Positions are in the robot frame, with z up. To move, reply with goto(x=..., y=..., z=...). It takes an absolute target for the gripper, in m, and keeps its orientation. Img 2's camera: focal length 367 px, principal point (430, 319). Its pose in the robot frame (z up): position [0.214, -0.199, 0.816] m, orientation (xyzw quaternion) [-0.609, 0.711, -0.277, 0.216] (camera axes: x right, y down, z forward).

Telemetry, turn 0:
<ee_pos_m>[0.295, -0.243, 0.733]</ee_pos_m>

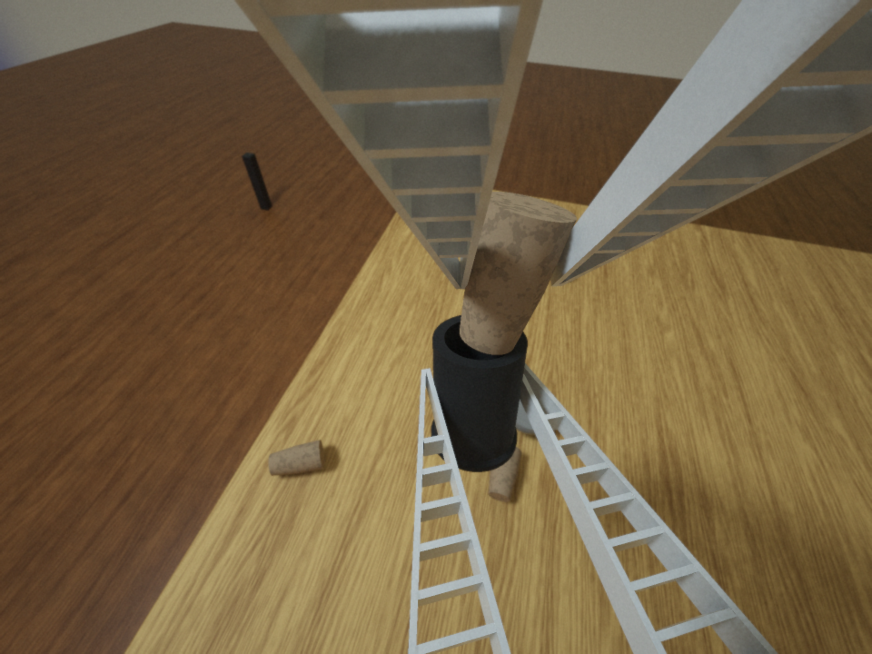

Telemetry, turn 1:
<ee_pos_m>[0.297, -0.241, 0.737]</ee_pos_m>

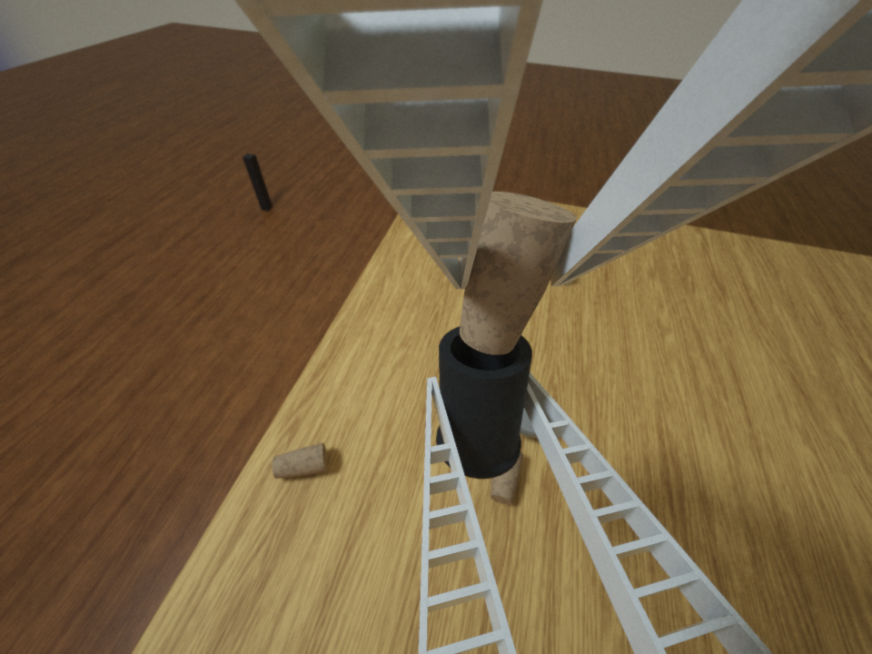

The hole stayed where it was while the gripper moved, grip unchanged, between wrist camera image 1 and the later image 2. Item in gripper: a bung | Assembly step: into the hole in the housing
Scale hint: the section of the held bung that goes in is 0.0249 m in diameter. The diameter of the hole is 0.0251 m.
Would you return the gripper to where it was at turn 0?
goto(x=0.295, y=-0.243, z=0.733)
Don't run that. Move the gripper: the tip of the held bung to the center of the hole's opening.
goto(x=0.298, y=-0.242, z=0.729)
